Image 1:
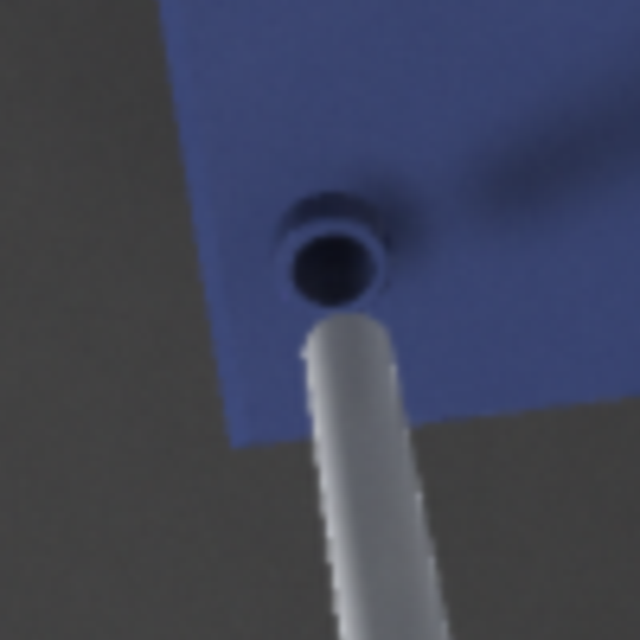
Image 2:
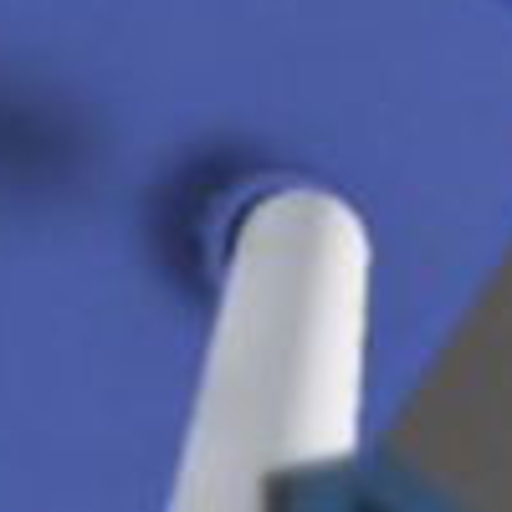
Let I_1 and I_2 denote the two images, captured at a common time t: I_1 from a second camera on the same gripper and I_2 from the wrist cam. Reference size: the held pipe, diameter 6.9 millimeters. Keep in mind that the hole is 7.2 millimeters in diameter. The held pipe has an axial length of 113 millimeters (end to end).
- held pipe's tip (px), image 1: (348, 352)
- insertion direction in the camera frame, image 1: [-0.14, -0.61, 0.78]
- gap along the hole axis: 12.3 mm
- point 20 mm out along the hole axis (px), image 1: (348, 403)
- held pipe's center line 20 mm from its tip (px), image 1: (365, 458)
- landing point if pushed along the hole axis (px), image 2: (283, 241)
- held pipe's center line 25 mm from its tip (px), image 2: (286, 347)
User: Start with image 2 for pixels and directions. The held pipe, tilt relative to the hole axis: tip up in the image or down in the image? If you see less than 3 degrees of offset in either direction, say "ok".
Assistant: up
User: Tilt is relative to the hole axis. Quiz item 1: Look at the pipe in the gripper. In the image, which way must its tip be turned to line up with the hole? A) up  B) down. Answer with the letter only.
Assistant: B
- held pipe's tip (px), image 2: (301, 253)
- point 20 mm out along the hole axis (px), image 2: (317, 271)
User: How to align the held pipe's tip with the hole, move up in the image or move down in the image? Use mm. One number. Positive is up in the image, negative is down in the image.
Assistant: -0.5
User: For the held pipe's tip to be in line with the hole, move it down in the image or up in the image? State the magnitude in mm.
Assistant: 0.5 mm down
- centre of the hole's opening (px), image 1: (333, 270)
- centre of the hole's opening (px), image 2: (286, 251)
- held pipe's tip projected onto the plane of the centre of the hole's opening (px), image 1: (339, 273)
